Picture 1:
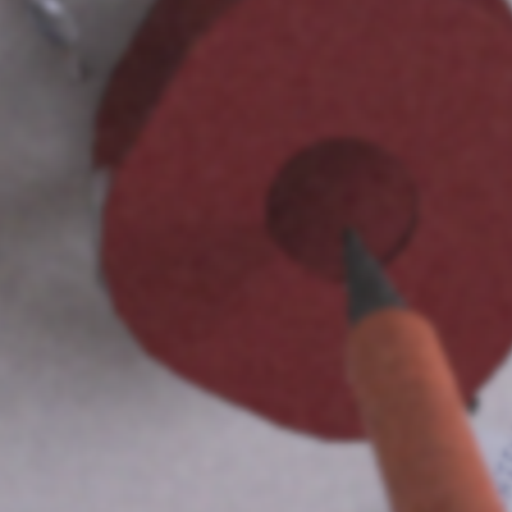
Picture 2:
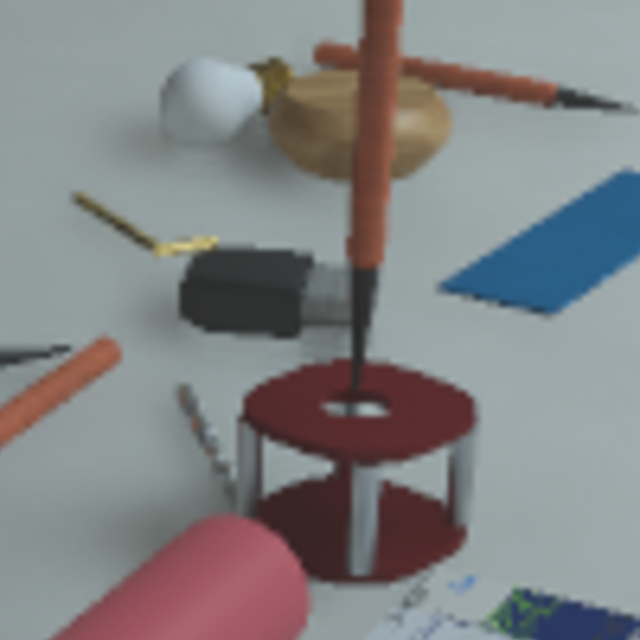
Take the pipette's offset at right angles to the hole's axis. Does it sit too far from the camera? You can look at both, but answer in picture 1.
Yes.
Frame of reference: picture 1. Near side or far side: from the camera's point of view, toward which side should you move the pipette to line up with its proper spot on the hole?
Near side
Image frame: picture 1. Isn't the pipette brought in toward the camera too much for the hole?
No
